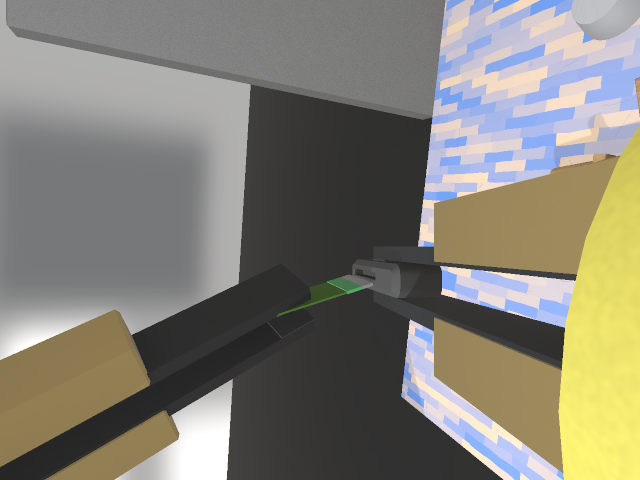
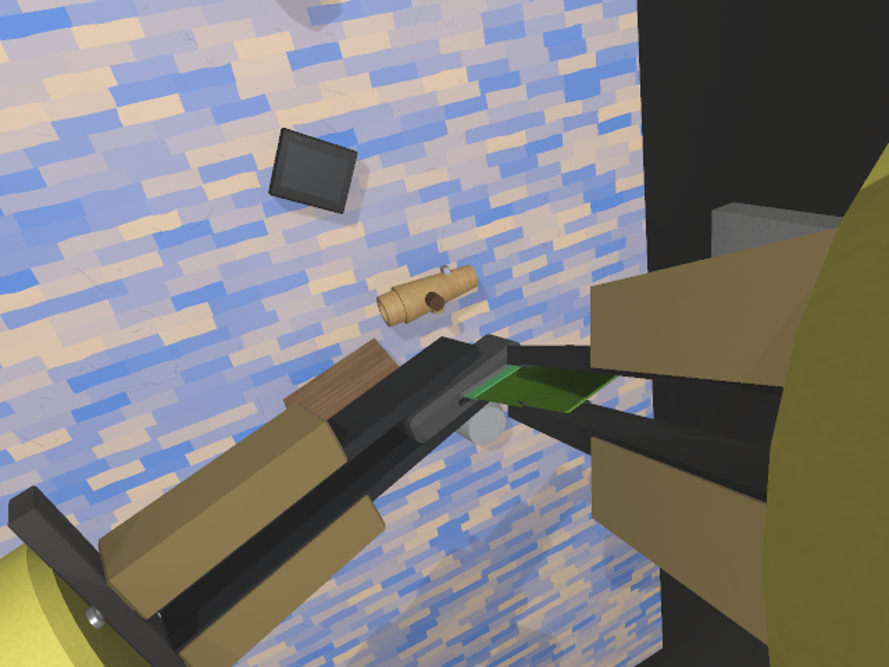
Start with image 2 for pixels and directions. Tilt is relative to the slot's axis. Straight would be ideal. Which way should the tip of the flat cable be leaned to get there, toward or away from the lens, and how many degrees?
Toward the lens, 14°

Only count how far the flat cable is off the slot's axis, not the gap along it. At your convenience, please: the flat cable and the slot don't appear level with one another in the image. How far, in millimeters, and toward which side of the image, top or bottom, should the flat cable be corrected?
Toward the bottom, 2.1 mm

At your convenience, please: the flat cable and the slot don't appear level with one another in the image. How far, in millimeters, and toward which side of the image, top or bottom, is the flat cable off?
Toward the top, 2.1 mm

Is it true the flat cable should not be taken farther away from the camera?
No

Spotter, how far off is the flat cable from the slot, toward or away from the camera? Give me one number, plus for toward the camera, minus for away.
+1.4 mm

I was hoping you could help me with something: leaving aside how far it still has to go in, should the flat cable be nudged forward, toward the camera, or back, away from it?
back

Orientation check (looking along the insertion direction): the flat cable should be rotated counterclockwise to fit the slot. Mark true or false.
True

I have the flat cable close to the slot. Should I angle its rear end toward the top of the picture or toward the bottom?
Bottom

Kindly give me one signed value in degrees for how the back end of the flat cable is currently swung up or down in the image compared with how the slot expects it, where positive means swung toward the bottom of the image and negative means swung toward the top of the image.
-7°

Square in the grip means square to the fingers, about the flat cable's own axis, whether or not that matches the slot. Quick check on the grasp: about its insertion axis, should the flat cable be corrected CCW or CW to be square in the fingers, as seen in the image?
CW
